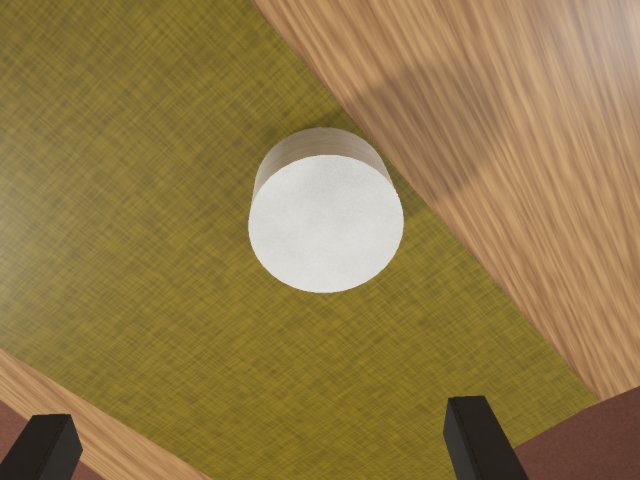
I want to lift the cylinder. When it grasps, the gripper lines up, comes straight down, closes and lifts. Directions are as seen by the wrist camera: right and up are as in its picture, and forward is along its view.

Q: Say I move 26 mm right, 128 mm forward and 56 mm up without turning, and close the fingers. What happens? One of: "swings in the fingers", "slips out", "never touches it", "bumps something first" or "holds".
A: bumps something first
